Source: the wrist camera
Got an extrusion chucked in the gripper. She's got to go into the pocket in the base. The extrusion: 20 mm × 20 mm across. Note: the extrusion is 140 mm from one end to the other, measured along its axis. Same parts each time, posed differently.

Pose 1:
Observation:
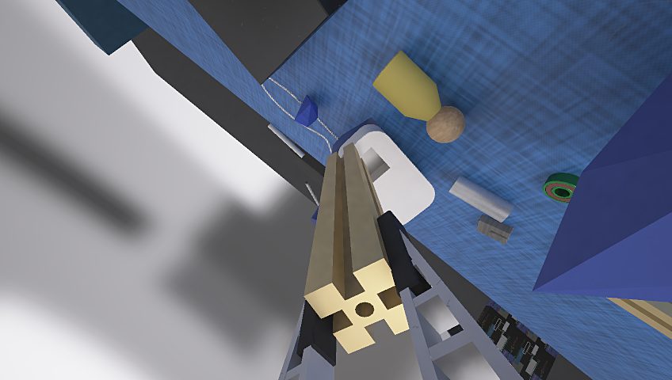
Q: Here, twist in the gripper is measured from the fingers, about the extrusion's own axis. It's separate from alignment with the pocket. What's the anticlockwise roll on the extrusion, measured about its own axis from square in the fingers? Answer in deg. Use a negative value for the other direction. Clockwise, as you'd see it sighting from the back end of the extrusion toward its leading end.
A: -9
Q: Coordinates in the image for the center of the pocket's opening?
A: (369, 167)

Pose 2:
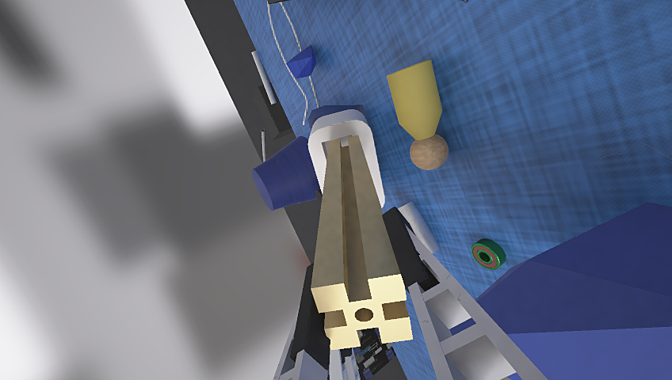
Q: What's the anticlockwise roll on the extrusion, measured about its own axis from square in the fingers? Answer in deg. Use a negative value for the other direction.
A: -27
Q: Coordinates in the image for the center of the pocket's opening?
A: (340, 153)

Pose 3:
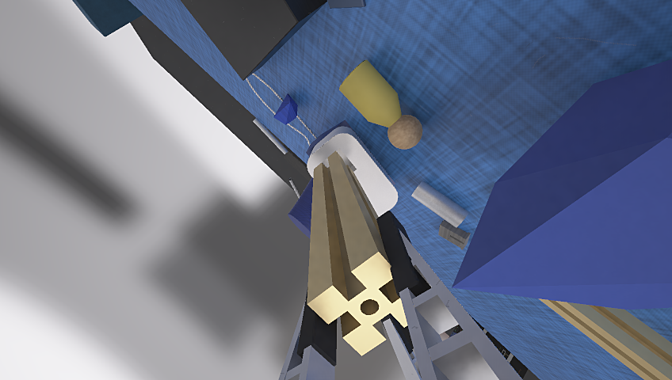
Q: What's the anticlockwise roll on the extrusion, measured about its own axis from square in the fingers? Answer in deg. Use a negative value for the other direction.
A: 0
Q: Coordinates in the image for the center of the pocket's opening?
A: (337, 167)

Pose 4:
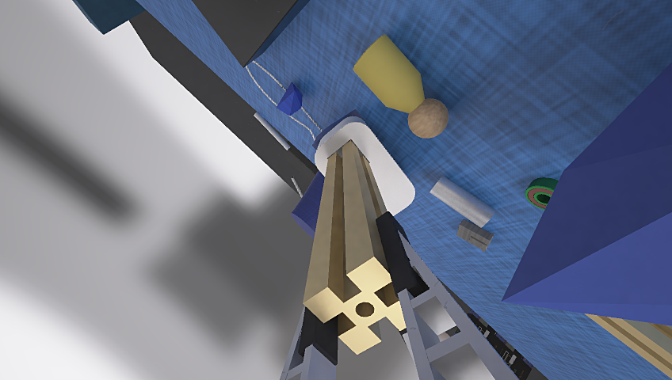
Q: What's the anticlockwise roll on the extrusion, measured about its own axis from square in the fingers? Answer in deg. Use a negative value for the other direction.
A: 0
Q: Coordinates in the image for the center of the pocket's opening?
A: (348, 160)

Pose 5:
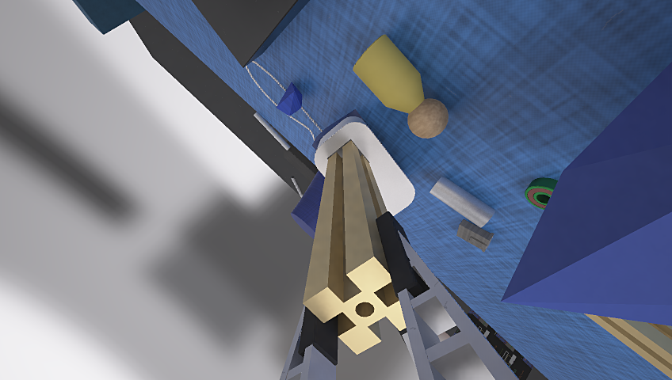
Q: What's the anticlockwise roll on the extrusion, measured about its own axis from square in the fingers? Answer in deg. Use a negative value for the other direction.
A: 0
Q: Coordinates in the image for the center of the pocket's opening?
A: (348, 160)
